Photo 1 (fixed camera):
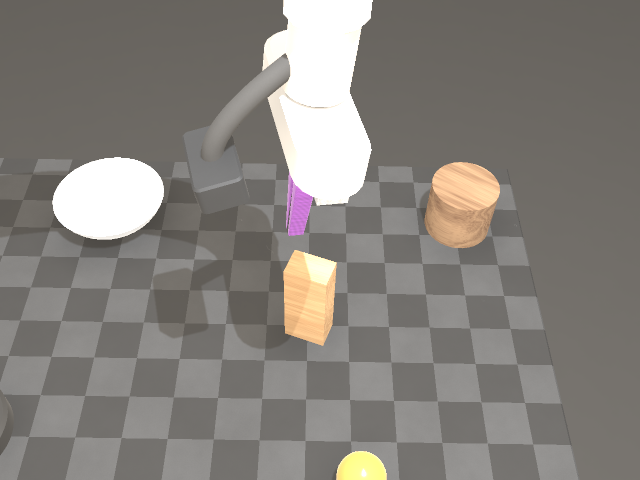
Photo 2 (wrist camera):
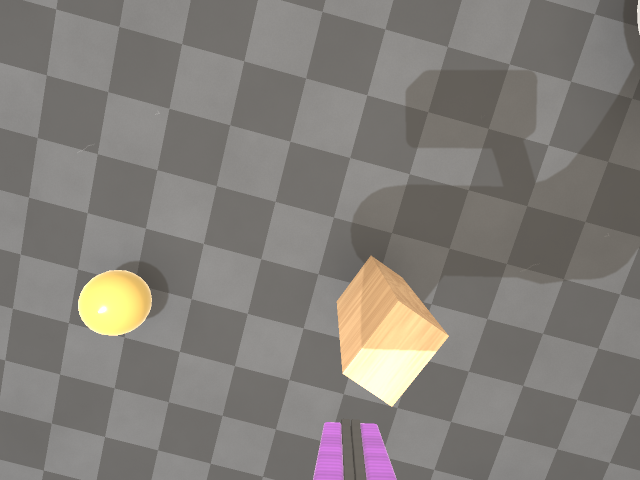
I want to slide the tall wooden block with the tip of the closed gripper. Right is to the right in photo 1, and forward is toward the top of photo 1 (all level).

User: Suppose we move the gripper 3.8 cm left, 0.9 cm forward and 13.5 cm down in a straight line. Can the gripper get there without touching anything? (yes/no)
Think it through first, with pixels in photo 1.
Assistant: Path of the gripper's tip: (294, 231) to (252, 322)
Height above the table: 17.3 cm to 3.8 cm
Nothing is in the way.
Answer: yes
